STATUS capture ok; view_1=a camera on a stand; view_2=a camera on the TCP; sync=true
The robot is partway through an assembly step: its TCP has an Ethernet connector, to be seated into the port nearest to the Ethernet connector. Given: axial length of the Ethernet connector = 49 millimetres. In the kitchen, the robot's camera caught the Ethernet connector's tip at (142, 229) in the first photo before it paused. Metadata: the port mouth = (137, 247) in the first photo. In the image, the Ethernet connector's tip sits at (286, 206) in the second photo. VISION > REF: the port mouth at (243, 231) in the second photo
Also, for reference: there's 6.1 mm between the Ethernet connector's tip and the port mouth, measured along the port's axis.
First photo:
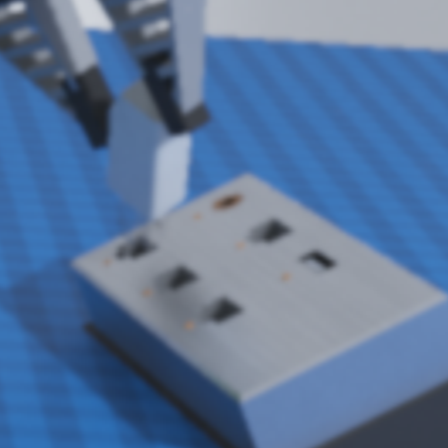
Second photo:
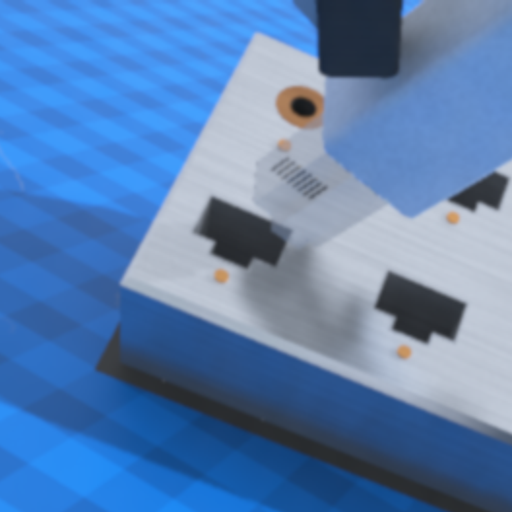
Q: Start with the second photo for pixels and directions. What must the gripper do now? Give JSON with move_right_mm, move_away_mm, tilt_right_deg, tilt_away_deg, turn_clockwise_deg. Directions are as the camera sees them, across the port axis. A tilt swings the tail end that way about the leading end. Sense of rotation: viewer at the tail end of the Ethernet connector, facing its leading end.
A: {"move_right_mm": -5.0, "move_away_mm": -0.5, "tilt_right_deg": -34, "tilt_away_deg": -1, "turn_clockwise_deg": 17}
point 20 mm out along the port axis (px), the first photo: (112, 178)
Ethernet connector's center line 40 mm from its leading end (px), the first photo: (150, 125)
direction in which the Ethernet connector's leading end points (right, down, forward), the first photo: [0.10, 0.55, 0.83]
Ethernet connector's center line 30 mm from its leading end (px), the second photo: (466, 85)
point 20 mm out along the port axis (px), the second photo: (262, 117)
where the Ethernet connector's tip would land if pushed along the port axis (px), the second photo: (279, 237)
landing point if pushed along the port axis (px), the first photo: (149, 250)
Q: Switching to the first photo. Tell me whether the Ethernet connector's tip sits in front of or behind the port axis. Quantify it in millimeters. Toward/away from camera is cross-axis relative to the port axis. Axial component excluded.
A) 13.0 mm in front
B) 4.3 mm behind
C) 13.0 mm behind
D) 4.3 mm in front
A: D
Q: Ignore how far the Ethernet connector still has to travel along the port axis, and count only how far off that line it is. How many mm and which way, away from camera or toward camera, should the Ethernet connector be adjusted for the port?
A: 4.3 mm away from the camera.
